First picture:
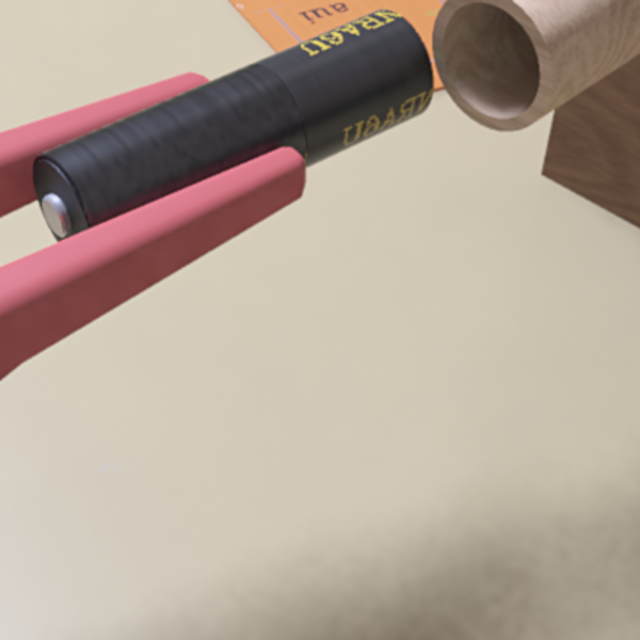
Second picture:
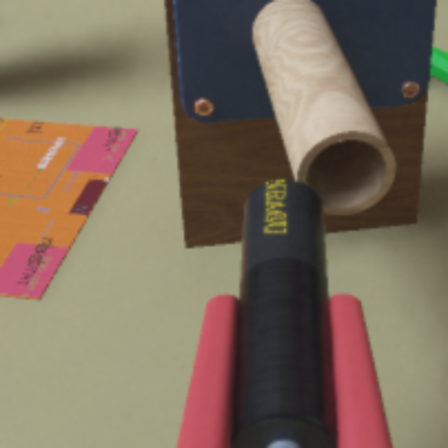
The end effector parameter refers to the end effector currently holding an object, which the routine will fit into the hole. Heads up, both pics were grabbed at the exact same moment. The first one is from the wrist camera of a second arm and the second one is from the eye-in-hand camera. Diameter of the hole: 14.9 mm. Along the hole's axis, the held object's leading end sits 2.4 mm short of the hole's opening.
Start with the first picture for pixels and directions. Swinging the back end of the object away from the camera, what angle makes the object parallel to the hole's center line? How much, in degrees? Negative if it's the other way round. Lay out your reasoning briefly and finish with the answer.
If it were straight, the object would be seen about 48° from end-on
It's seen about 56° from end-on
Its back end leans 56 - 48 = 8° further from the camera, so its leading end points nearer to the camera
=> -8

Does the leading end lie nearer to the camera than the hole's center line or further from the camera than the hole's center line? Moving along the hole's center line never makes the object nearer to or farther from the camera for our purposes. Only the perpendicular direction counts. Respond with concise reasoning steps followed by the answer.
The first picture: leading end at [399, 62], hole at [490, 61]
The second picture: leading end at [283, 209], hole at [346, 174]
Let g be the gap along the axis, d the offset away from the first picture's camera, and s the offset downward in the first picture
s ≈ -5.6 mm
In the first picture it looks 9.8 mm out along the axis: 0.7 g + 0.71 d + 0.02 s = 9.8
In the second picture it looks -12.9 mm across the axis (right is positive): -0.88 d + 0.47 s = -12.9
Solving: g = 2.3 mm, d = 11.7 mm
=> Further

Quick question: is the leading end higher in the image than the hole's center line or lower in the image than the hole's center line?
Higher

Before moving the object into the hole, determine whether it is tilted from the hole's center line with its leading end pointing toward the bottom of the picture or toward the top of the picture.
Down
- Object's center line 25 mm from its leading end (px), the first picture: [240, 133]
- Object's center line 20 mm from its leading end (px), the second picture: [284, 288]
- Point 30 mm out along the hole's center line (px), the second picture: [390, 284]
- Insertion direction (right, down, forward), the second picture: [-0.16, -0.50, 0.85]
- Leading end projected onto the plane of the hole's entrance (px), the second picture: [281, 202]
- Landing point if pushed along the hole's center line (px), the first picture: [411, 55]

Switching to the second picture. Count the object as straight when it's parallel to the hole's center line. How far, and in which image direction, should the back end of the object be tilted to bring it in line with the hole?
9° to the right

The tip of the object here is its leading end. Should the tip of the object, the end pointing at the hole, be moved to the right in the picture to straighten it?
No
